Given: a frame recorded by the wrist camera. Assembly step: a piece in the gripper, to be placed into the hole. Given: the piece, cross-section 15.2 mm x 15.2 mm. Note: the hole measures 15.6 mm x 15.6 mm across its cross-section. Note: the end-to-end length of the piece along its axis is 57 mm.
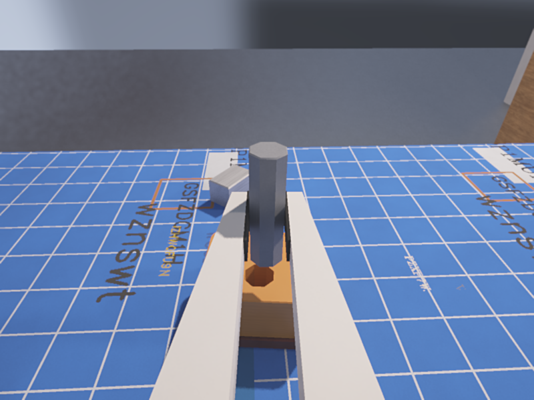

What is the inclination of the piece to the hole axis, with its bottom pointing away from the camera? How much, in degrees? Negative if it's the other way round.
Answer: -1.3
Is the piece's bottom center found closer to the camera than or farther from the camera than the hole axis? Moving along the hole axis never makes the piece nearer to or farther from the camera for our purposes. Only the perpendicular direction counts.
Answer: Closer
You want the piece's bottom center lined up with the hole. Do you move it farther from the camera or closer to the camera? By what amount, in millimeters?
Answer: 6.2 mm farther
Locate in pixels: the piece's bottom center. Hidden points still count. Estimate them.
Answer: [266, 256]
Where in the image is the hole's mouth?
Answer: [259, 275]
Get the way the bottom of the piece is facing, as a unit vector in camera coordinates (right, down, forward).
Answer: [-0.01, 0.83, 0.56]
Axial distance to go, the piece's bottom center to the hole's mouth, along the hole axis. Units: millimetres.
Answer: 20.1 mm
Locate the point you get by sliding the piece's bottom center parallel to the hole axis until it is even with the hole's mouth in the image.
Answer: [266, 284]
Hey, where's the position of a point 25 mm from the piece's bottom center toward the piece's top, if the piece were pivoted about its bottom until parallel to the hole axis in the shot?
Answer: [266, 215]
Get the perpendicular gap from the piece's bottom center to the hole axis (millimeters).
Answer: 7.2
